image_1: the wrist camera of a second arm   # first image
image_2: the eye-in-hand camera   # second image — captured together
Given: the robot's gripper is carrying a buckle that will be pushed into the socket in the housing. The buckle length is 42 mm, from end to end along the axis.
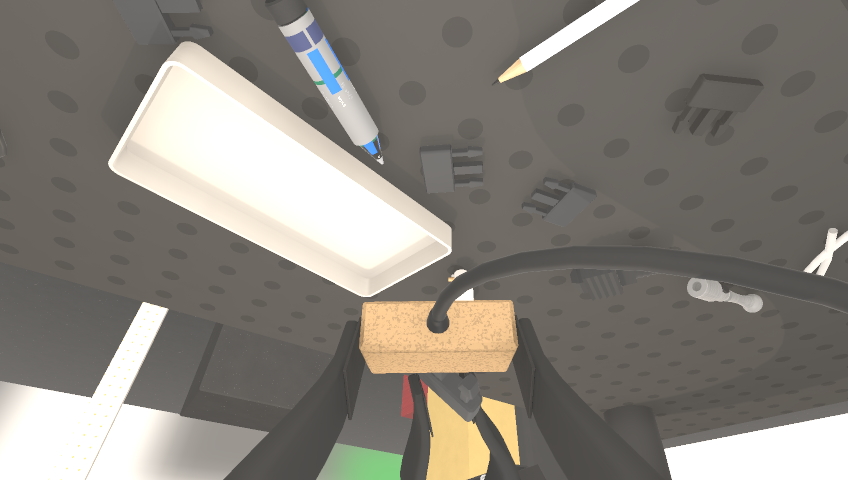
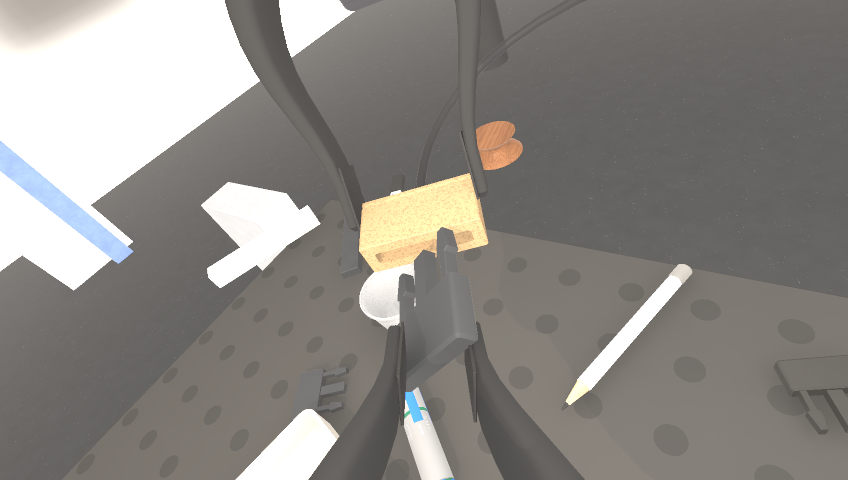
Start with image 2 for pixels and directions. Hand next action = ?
Roll the buckle 42.2 degrees clockwise, as seen from its back end. Then push it straight in.

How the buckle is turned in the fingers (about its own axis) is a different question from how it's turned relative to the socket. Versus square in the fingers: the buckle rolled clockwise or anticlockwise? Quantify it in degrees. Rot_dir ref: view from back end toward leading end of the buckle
31.7 degrees clockwise
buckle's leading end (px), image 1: (438, 354)
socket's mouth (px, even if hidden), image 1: (438, 350)
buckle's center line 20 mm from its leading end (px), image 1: (438, 370)
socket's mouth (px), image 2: (423, 247)
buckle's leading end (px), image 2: (424, 255)
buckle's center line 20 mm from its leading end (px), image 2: (427, 303)
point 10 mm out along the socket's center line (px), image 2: (425, 269)
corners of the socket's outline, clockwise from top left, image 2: (374, 254), (470, 229), (474, 240), (380, 264)
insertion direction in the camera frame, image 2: [-0.06, -0.74, 0.67]
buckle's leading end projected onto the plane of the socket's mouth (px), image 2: (423, 247)
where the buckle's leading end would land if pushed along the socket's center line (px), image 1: (438, 350)

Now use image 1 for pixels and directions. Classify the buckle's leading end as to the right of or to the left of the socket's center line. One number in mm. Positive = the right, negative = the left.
0.0

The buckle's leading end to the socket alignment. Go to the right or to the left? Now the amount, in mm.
0.0 mm
